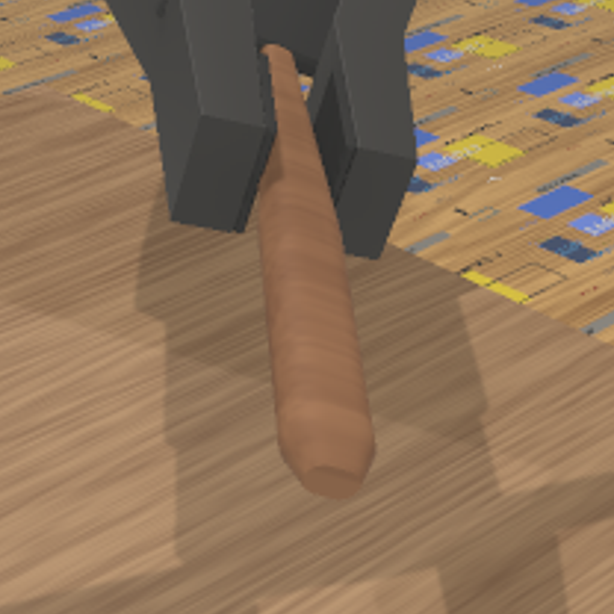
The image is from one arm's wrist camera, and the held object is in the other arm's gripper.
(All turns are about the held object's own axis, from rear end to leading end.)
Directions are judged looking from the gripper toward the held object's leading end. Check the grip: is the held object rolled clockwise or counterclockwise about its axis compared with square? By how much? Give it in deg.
counterclockwise, 10°

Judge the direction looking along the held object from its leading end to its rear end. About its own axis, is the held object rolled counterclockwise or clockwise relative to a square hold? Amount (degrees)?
clockwise, 10°

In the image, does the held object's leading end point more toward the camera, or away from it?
toward
